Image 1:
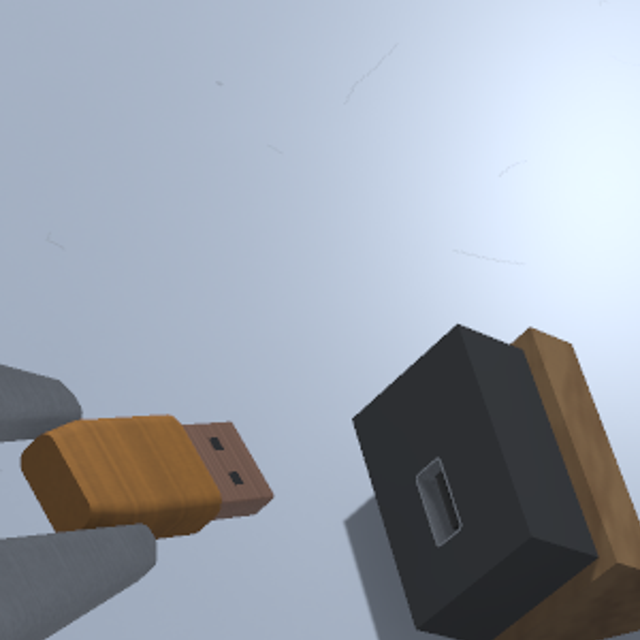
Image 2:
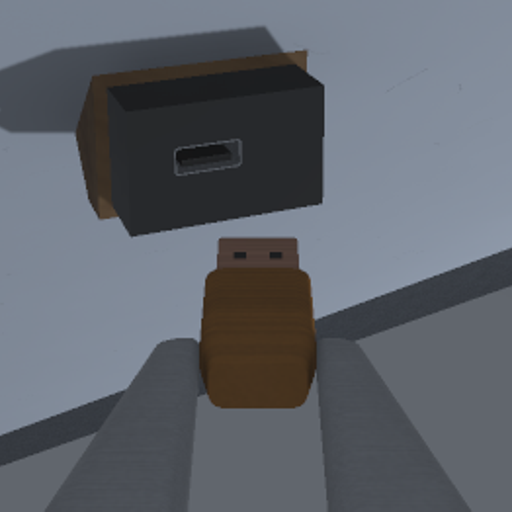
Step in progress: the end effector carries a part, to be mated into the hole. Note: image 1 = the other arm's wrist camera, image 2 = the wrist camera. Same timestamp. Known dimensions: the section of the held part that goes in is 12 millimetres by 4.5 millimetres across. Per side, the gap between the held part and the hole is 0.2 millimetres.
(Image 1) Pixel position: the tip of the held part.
[243, 468]
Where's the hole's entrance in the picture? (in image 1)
[438, 502]
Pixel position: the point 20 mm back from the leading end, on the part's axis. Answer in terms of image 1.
[138, 478]
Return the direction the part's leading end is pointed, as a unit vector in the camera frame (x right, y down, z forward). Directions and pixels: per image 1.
[0.51, -0.10, 0.85]
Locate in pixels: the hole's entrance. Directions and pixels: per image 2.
[208, 157]
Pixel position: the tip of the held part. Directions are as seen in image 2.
[257, 250]
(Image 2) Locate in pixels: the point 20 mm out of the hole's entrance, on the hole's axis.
[246, 200]
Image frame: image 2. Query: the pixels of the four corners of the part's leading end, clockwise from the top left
[218, 237], [297, 237], [297, 263], [218, 263]
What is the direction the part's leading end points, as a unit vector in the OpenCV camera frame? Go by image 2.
[0.00, -0.31, 0.95]
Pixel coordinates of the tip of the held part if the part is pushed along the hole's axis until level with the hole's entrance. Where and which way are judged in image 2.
[184, 160]
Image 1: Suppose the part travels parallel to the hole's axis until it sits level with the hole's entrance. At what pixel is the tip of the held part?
[446, 528]
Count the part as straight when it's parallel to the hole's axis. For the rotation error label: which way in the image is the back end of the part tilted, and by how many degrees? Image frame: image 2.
Left, 21.1°
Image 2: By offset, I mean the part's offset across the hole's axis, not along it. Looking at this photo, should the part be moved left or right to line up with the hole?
It should be moved right.
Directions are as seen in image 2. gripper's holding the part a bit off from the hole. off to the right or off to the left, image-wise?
to the left
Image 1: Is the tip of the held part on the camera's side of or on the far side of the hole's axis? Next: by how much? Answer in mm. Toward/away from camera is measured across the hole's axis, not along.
3.2 mm to the camera's side
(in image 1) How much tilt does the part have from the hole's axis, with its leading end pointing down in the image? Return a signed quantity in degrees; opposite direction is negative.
-14.0
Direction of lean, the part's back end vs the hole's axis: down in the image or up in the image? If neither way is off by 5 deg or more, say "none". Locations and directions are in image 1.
Down
